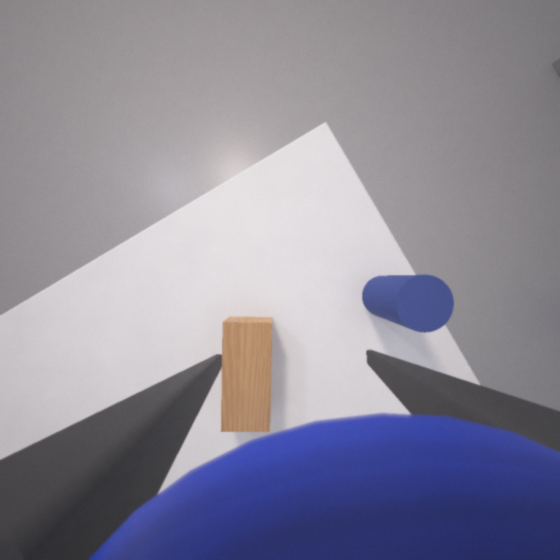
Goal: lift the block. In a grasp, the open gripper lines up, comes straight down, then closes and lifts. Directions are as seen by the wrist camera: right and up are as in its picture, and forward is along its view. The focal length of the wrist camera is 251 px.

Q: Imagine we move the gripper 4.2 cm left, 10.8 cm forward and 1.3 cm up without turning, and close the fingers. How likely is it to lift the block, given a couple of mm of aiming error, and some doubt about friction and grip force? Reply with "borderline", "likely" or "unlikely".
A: unlikely

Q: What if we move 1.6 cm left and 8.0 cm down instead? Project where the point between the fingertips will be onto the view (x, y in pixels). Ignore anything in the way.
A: (269, 485)

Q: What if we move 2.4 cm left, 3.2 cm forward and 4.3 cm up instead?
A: (260, 288)
